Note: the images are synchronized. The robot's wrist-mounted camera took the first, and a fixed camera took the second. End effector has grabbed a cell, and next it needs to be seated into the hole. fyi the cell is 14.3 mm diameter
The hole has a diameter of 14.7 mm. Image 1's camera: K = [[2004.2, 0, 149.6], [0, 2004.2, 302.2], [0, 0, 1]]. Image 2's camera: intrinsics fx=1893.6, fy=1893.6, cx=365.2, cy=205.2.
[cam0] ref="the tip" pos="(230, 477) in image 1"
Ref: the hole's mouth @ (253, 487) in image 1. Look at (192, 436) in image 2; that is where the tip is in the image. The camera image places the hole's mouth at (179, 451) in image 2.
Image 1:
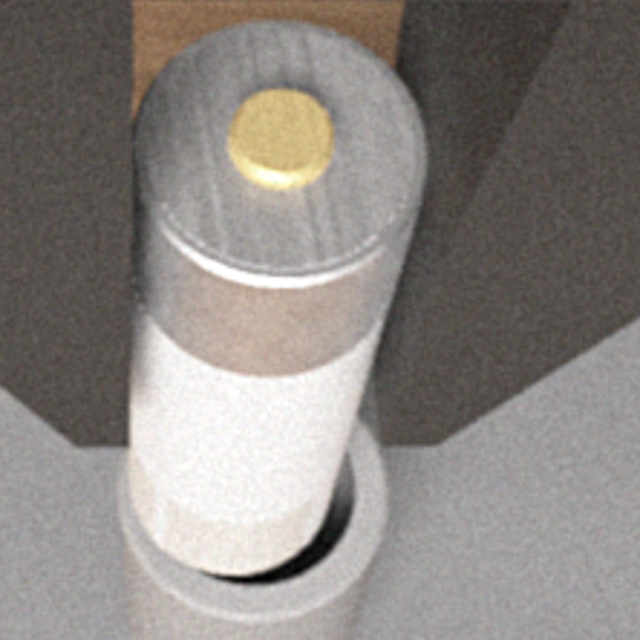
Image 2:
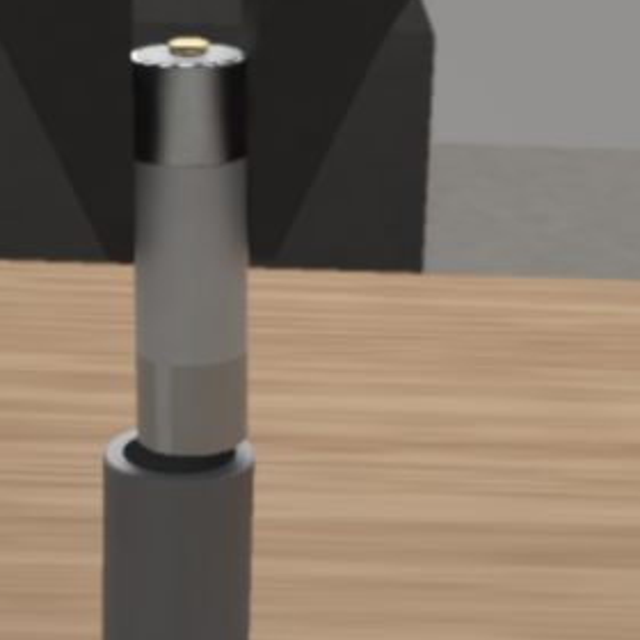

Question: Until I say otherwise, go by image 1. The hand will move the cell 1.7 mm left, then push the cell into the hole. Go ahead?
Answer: No. That move goes the wrong way. Shift the cell 1.7 mm right. Then guide it straight in.
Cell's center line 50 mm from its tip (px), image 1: (280, 145)
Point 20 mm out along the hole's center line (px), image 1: (262, 381)
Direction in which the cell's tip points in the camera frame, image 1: [-0.01, 0.40, 0.92]
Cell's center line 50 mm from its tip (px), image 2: (188, 53)
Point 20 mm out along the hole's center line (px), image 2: (181, 304)
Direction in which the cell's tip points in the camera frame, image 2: [-0.01, 0.97, 0.26]
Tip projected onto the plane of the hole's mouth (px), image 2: (192, 451)
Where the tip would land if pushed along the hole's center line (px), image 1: (229, 486)

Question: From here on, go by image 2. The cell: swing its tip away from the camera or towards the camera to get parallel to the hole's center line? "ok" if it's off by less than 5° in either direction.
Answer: ok

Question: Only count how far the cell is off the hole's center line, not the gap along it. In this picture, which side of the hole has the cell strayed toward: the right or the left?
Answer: It has strayed toward the right.

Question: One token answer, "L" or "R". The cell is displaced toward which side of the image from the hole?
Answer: R
